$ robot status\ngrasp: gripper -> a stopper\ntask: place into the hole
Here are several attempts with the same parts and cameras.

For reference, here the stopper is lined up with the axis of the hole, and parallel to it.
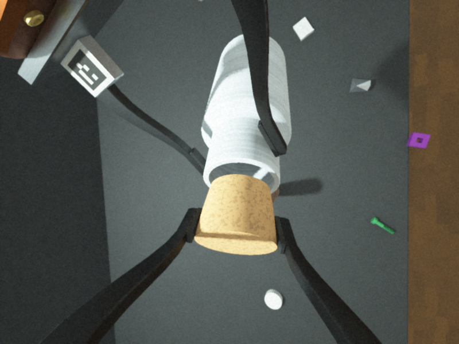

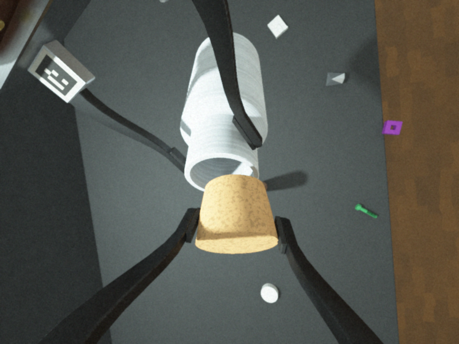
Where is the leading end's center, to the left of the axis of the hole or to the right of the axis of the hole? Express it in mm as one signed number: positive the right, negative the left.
6.7
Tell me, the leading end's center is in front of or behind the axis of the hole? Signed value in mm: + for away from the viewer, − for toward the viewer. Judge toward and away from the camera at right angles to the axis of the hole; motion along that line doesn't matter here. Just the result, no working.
-1.0
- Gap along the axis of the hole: 8.2 mm

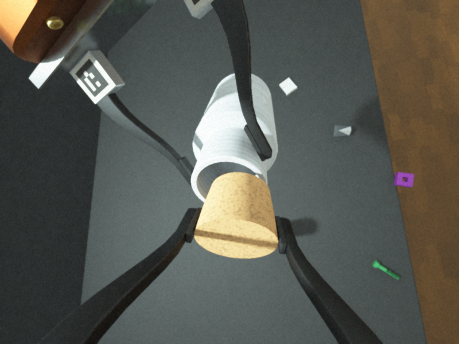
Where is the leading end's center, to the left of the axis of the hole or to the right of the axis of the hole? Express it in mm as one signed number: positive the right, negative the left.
5.9
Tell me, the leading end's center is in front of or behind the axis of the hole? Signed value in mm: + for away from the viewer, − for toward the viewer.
1.2
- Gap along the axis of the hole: 1.3 mm

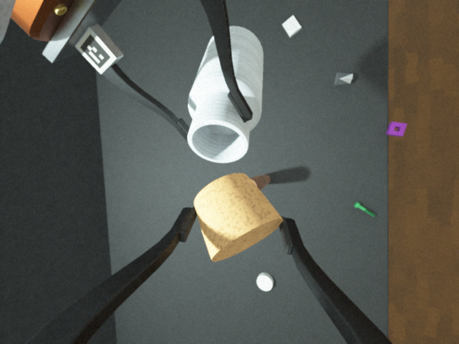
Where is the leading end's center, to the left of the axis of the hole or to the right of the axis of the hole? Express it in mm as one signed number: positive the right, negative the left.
7.0
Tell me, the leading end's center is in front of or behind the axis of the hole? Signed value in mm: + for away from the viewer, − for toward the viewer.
-8.8
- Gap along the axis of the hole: 37.5 mm

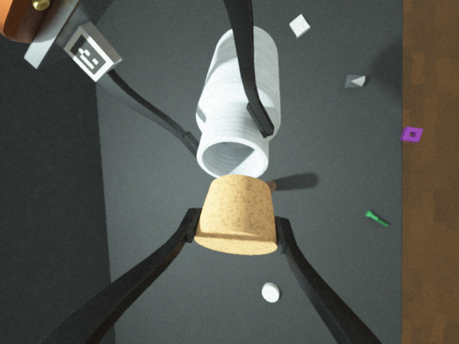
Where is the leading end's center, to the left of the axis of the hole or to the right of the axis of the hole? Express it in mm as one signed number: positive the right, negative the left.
5.7
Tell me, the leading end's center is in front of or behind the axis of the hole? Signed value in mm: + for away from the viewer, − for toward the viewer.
0.0
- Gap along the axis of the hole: 16.5 mm

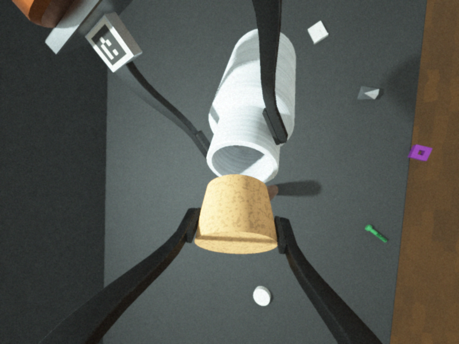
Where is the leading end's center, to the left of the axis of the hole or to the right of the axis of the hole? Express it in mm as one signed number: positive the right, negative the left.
0.2
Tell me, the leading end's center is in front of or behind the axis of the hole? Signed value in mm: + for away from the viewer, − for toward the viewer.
-0.2
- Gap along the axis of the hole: 15.0 mm

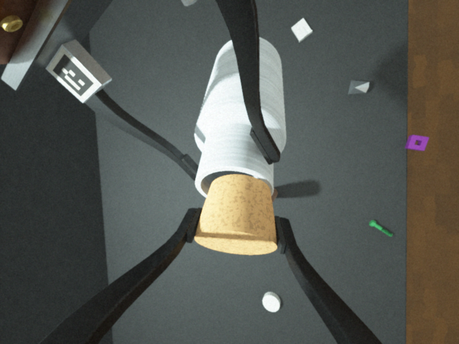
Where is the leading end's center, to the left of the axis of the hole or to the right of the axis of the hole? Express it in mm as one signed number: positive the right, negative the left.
3.2
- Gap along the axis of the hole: 0.2 mm

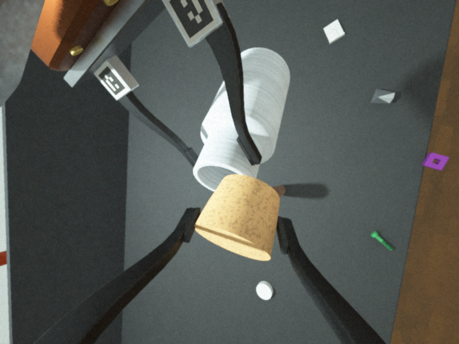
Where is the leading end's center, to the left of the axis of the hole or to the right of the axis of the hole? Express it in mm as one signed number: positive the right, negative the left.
15.8
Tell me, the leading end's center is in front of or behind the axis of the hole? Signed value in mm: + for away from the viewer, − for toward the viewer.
-21.1
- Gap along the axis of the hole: 11.7 mm
